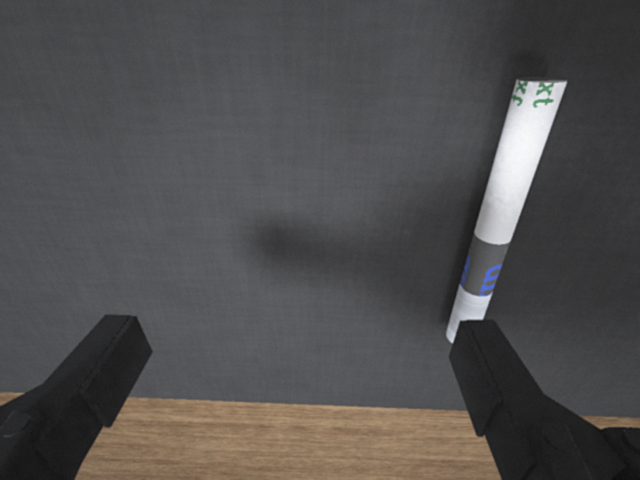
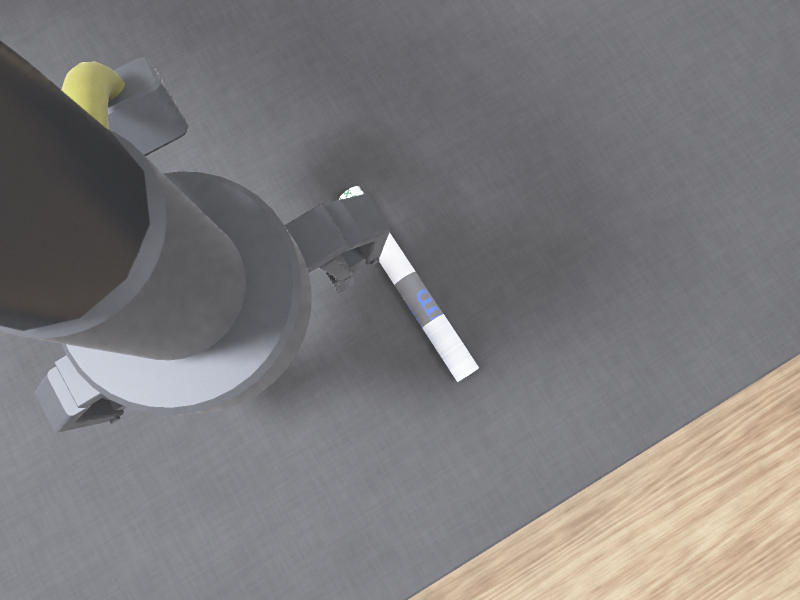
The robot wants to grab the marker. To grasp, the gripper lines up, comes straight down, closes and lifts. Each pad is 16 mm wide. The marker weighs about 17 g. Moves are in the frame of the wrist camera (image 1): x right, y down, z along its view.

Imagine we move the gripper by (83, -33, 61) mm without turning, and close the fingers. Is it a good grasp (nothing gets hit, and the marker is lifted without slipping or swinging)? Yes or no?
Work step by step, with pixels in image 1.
Open fingertips: (381, 230) and (573, 231)
Their height above the table: 6 mm
Way in: clear.
The fingers overlap it by 10 mm from their tips.
Width at the pads: 16 mm
Once gripped, the pads press on it head-on.
Weight: about 17 g
Center of mass: (490, 240), 4 mm horizontally from the middle of where it's gripped
The pads can hold that.
Answer: Yes
